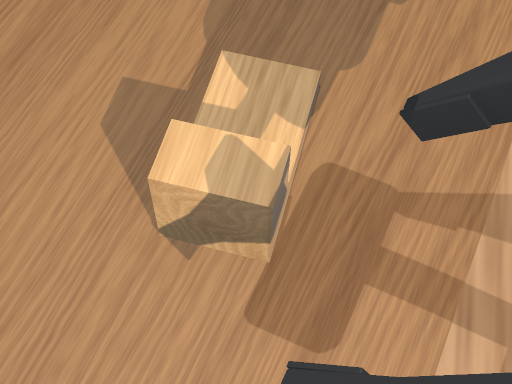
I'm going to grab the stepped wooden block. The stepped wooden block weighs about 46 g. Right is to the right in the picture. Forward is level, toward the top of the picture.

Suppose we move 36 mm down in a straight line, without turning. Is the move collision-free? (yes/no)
yes
